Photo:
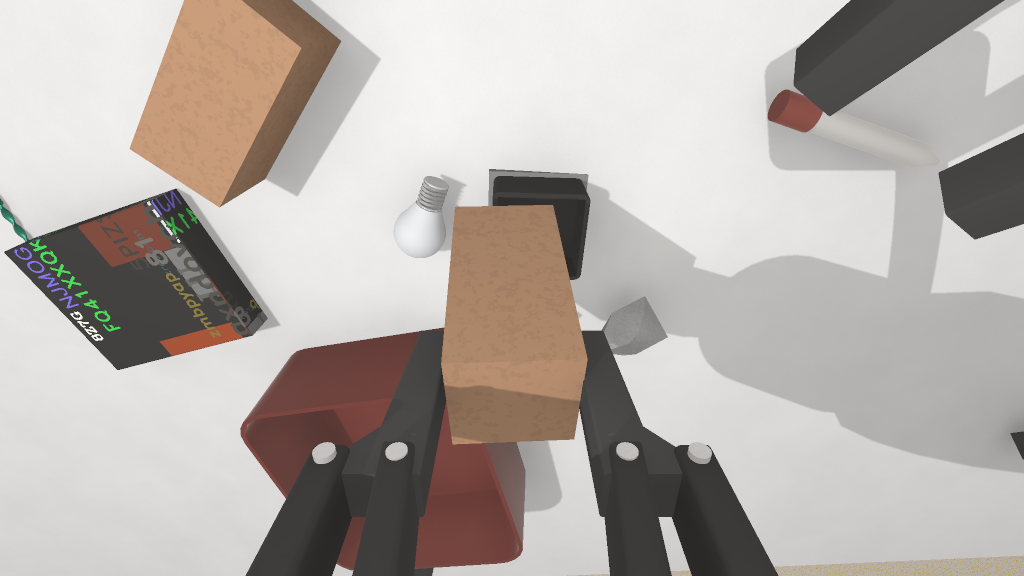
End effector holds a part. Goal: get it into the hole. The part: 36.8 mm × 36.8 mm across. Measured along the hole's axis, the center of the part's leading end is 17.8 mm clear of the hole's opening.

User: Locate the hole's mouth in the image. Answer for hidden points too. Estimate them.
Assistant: (538, 238)
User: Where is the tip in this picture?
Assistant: (504, 246)
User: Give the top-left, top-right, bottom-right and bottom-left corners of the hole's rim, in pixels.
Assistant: (497, 197), (586, 199), (576, 276), (495, 274)
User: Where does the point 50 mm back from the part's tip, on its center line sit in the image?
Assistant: (510, 336)
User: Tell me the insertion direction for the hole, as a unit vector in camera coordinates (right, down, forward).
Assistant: [-0.02, -0.52, 0.85]
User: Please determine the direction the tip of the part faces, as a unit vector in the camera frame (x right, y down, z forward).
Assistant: [-0.05, -0.65, 0.76]
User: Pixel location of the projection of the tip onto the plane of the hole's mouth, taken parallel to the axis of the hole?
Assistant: (504, 227)
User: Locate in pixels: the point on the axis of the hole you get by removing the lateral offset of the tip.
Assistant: (541, 257)
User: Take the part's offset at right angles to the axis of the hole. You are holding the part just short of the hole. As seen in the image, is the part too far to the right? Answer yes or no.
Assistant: No
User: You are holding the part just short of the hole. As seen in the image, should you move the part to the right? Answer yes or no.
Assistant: Yes
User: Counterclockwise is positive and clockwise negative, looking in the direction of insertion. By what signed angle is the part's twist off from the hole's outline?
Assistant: +2°
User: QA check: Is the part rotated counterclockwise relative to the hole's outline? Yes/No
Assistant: Yes
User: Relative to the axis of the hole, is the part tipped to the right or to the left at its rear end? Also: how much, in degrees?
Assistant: right, 1°
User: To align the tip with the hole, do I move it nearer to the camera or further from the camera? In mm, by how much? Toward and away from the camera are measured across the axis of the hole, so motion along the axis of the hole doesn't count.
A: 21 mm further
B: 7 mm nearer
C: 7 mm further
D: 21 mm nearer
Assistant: C
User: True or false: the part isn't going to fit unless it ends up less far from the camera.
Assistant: False
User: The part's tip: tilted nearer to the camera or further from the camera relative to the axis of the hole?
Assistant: nearer
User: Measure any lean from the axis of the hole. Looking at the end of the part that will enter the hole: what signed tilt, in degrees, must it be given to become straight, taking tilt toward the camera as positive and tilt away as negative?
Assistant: -9°
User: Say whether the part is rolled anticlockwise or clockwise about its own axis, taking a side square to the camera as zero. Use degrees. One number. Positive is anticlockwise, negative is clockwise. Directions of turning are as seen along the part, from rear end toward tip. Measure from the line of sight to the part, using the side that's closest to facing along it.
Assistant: -3
